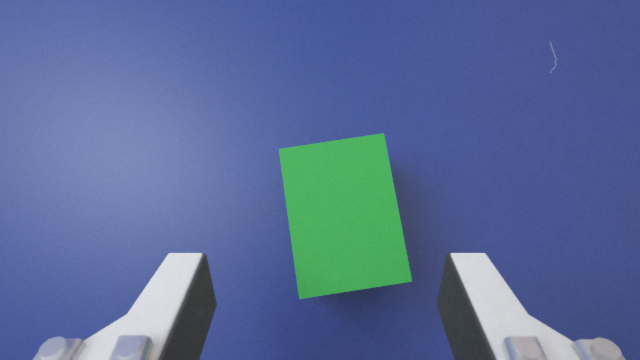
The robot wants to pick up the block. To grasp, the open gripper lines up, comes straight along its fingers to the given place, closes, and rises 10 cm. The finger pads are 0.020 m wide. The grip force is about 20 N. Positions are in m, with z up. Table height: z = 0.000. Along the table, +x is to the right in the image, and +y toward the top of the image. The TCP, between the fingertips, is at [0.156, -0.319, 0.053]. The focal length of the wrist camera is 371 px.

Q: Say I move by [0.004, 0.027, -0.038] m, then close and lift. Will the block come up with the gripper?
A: Yes

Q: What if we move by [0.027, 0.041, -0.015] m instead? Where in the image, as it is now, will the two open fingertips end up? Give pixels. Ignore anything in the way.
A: [309, 153] and [498, 152]
